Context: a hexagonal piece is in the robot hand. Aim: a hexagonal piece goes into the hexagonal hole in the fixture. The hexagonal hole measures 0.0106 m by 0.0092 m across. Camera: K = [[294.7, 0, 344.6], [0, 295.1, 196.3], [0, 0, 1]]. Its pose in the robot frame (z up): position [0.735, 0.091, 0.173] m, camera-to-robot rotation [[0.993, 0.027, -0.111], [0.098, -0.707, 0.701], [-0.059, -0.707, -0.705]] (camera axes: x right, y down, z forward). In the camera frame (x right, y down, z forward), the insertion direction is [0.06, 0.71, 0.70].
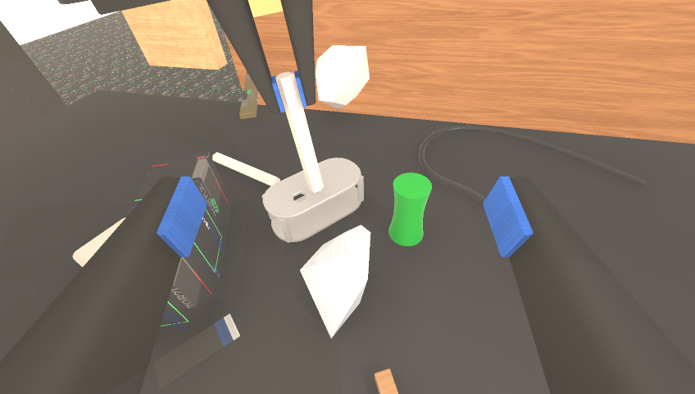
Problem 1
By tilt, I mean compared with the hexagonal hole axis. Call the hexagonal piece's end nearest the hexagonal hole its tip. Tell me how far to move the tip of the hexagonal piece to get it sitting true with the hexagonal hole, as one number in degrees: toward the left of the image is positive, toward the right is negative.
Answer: 4.4°
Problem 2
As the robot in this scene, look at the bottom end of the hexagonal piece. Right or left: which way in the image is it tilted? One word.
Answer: right
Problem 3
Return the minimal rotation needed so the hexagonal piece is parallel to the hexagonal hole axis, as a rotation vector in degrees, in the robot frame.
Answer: [2, 5, 0]
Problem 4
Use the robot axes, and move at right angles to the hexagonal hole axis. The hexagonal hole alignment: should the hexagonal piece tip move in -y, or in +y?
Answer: -y
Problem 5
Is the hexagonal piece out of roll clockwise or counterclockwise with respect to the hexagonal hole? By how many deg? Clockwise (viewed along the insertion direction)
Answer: Clockwise, 22.2°
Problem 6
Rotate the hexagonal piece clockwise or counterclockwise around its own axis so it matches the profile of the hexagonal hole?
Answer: Counterclockwise
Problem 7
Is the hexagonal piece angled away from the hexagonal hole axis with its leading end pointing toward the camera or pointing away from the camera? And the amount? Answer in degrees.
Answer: Toward, 3.4°
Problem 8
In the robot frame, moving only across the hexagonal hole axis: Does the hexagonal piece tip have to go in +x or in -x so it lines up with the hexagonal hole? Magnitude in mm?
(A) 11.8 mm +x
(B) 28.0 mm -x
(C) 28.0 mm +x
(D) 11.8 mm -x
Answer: D
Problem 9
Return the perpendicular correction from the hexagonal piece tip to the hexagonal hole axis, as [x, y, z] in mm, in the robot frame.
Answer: [-11.8, -4.6, 0.0]
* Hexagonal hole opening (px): [299, 196]
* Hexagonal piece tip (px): [316, 188]
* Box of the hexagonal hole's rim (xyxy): [293, 191, 306, 201]
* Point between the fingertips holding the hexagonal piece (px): [293, 105]
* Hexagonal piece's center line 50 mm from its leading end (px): [298, 125]
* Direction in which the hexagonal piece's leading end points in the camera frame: [0.15, 0.73, 0.67]
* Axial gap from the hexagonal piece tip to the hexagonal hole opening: 4.0 mm
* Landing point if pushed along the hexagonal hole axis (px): [317, 192]
